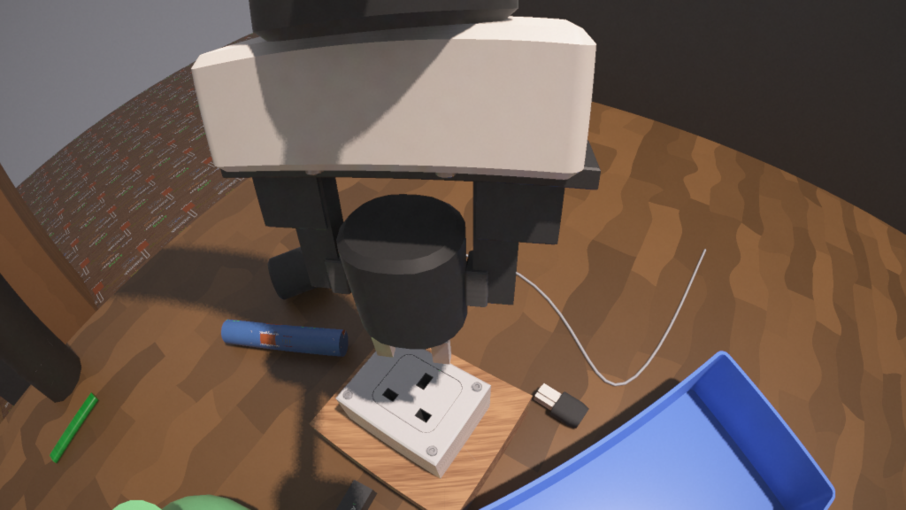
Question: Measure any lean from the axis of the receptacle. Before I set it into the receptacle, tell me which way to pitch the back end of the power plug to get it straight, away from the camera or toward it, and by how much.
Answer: Toward the camera by 2°
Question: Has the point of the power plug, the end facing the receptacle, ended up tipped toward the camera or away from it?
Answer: Toward the camera
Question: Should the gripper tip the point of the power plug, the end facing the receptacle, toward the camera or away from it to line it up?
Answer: Away from it
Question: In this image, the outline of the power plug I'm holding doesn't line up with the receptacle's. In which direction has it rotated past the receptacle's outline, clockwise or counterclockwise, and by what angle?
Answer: Counterclockwise, 25°.
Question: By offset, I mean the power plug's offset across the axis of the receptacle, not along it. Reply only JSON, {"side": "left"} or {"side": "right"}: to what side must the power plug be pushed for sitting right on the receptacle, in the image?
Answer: {"side": "left"}
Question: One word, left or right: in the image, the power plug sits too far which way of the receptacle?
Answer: right
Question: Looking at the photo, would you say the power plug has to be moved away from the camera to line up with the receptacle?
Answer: Yes
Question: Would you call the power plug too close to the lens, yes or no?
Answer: Yes
